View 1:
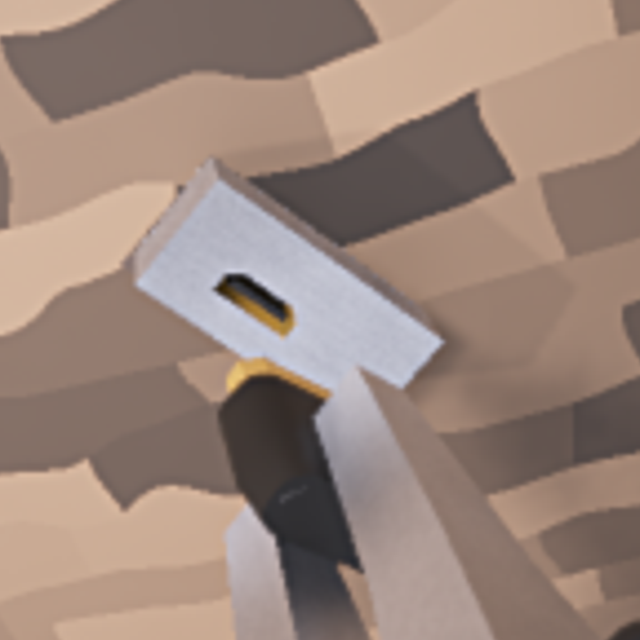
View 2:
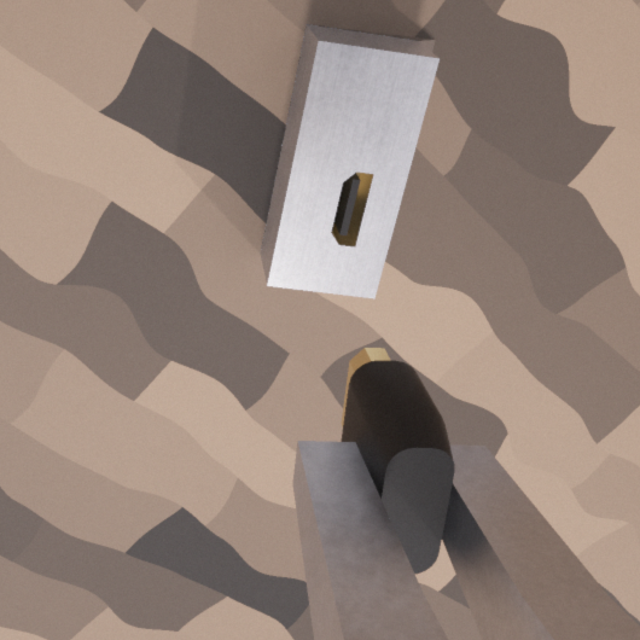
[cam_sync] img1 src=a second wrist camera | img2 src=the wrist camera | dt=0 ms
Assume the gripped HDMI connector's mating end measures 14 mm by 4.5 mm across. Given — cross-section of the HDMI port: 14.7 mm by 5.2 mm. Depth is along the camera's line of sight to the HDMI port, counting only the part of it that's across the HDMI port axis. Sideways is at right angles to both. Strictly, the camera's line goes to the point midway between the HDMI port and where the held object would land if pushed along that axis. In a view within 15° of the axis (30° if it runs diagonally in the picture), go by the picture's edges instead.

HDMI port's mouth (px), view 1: (258, 302)
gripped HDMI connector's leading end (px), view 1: (286, 388)
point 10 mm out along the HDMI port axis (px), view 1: (266, 328)
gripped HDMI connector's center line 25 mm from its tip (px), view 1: (340, 518)
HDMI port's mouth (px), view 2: (350, 209)
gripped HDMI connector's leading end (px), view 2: (361, 392)
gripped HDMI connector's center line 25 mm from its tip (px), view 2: (409, 505)
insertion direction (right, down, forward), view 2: [-0.03, -0.43, 0.90]
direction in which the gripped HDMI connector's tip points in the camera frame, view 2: [-0.04, -0.35, 0.93]
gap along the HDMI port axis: 48 mm
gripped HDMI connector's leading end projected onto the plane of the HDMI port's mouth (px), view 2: (309, 244)
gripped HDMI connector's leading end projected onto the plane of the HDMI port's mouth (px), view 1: (242, 245)
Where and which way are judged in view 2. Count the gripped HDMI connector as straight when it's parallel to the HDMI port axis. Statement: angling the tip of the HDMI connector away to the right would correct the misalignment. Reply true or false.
true
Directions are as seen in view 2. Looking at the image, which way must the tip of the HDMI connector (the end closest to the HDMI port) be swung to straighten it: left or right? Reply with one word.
right
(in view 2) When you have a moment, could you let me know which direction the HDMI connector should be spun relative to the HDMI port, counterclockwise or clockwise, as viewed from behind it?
Clockwise
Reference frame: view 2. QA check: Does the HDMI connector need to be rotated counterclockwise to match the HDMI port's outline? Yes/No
No
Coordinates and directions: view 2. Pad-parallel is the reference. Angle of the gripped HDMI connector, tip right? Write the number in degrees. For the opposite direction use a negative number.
0.0
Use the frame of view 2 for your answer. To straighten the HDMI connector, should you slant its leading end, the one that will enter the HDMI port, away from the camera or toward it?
toward
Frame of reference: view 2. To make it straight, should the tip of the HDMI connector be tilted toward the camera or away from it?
The tip should be tilted 4.4° toward the camera.
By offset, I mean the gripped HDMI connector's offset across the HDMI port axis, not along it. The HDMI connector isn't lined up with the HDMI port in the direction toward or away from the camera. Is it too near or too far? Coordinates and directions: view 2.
Too far
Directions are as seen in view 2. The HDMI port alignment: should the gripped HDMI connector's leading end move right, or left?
right
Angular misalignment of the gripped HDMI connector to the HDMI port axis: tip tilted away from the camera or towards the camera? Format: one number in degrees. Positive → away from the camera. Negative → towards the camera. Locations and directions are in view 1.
-3.9
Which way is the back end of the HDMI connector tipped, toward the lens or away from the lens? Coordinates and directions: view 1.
Away from the lens
